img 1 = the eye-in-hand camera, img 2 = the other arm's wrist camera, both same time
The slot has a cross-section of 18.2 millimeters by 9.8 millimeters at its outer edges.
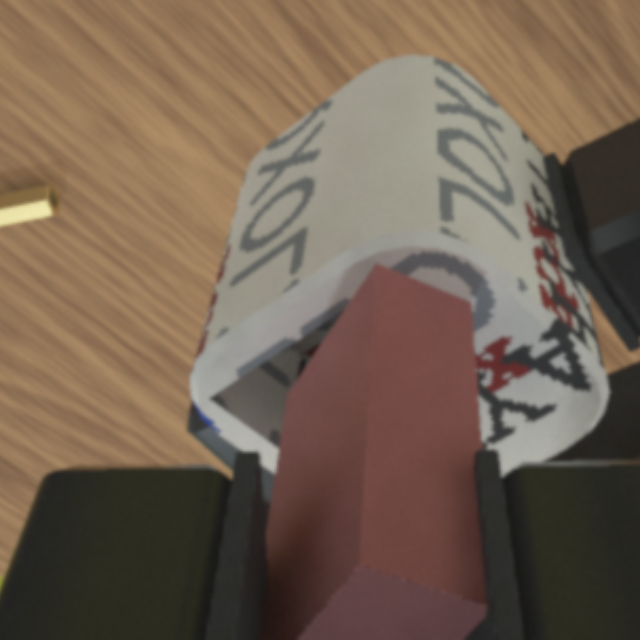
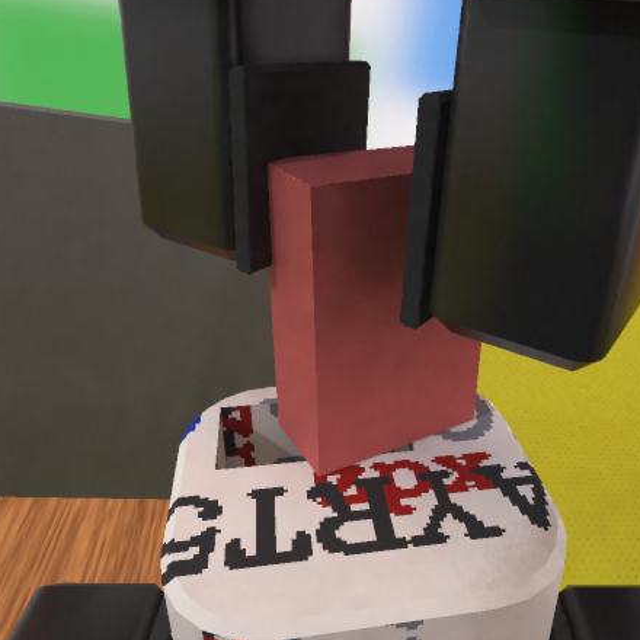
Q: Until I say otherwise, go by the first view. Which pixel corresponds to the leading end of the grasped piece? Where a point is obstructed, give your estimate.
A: (376, 349)
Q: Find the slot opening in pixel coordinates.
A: (321, 381)
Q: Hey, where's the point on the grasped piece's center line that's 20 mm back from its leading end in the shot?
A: (365, 571)
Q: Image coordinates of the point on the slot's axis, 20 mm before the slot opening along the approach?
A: (296, 603)
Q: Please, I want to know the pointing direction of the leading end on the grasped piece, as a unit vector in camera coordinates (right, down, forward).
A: [-0.01, -0.51, 0.86]
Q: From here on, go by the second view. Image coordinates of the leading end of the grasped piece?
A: (377, 422)
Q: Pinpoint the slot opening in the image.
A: (313, 428)
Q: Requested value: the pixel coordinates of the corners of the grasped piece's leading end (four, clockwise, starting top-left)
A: (278, 424), (423, 379), (473, 419), (319, 477)
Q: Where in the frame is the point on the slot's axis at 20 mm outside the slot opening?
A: (307, 233)
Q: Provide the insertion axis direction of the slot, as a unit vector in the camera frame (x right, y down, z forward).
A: [-0.03, 0.89, 0.45]
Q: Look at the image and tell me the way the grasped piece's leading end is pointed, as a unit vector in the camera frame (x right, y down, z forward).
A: [-0.03, 0.89, 0.45]
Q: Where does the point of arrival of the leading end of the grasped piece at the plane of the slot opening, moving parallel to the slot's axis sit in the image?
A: (377, 423)
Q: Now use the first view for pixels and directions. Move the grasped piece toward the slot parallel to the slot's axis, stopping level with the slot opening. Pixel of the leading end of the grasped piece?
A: (376, 348)
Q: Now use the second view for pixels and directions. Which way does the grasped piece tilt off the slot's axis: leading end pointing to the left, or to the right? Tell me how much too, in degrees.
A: 0 deg
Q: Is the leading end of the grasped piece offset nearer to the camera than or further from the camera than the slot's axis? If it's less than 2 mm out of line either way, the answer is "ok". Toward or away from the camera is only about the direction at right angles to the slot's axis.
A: ok
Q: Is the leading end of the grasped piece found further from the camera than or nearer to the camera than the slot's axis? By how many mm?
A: further, 1 mm
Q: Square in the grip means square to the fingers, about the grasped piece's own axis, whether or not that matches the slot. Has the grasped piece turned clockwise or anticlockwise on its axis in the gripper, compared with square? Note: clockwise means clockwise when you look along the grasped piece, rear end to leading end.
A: clockwise
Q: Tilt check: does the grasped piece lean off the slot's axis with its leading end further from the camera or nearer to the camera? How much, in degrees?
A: 0 deg
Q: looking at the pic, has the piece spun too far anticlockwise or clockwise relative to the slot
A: anticlockwise
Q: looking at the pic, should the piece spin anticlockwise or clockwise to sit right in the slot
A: clockwise
